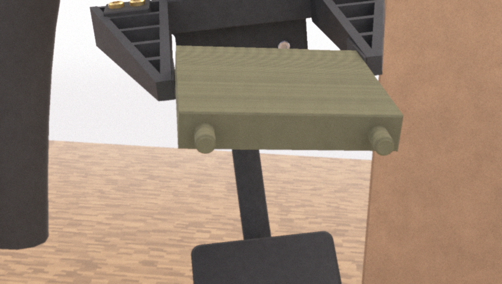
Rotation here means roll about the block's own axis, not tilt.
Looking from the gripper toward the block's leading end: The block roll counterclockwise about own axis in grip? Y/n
Yes
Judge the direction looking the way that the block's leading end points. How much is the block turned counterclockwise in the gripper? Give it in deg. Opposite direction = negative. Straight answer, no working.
8
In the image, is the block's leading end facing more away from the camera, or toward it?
Toward
